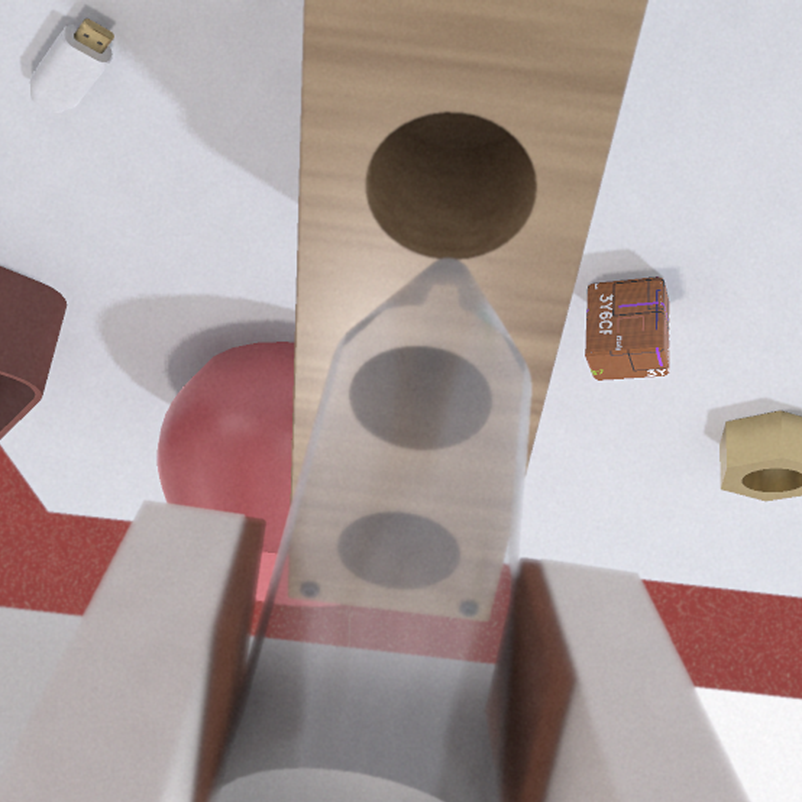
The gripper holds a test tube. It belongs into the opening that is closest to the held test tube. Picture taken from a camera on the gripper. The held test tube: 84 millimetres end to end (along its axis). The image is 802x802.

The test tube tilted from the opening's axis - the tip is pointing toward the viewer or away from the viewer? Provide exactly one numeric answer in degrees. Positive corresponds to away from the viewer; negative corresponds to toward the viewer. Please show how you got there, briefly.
If it were straight, the test tube would be seen about 37° from end-on
It's seen about 37° from end-on
Its rear end leans 37 - 37 = 0°
Answer: 0
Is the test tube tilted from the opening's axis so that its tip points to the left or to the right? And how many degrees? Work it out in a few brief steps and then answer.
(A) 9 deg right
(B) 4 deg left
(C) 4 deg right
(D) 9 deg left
Tip at (448, 277)
50 mm back along its center line: (400, 548)
If it were straight, that would be at (428, 553)
The difference has a component of 27.8 px to the left
At about 9.11 px/mm, that's 27.8 / 9.11 = 3.1 mm
Its rear end leans asin(3.1 / 50) = 4° that way, so its tip points to the right
Answer: C
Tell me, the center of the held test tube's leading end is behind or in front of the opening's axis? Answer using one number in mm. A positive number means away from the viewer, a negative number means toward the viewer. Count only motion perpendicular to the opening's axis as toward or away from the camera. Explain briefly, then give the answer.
Tip at (448, 277), opening at (450, 190)
Gap along the axis ≈ 32.5 mm
Pushed straight in, it lands at (457, 155)
Its miss has a component of 34.7 px toward the viewer
Scale that way ≈ 5.29 px/mm
Offset = 34.7 / 5.29 = 6.6 mm
Answer: -6.6
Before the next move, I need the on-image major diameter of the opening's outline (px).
171 px
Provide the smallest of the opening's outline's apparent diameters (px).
147 px
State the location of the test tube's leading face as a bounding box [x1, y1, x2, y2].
[426, 258, 471, 295]
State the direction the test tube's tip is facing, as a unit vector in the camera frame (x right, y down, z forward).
[0.15, -0.70, 0.70]
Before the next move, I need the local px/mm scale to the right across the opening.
6.0
